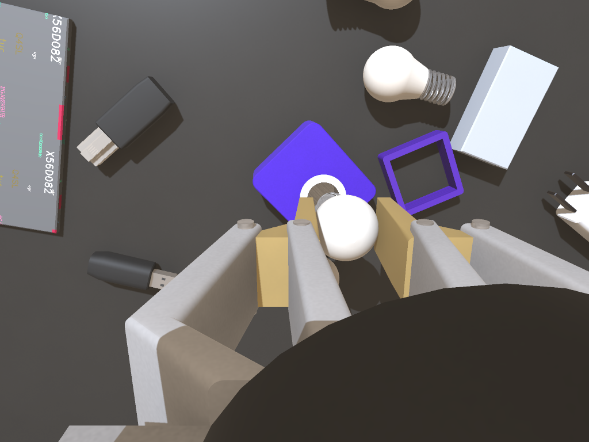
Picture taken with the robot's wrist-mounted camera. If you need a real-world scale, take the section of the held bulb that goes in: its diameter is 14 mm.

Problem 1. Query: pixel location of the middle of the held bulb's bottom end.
[331, 207]
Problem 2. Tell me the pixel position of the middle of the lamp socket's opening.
[323, 198]
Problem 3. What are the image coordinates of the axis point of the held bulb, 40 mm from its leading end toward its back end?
[351, 237]
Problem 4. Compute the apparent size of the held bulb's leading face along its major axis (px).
31 px
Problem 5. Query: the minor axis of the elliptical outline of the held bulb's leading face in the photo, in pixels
29 px
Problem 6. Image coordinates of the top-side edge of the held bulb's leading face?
[331, 192]
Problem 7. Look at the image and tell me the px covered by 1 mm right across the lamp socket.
2.1
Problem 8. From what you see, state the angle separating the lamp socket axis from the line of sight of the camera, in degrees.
16°
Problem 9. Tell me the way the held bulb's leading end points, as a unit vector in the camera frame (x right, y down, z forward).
[-0.09, -0.29, 0.95]
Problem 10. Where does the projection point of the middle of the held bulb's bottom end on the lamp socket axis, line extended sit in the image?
[329, 207]
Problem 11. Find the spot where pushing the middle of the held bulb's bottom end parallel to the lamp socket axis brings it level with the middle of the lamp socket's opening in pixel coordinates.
[325, 198]
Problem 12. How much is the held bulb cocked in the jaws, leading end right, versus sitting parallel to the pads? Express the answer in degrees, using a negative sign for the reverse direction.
-5
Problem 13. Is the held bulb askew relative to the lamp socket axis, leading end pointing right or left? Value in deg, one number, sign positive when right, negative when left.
0
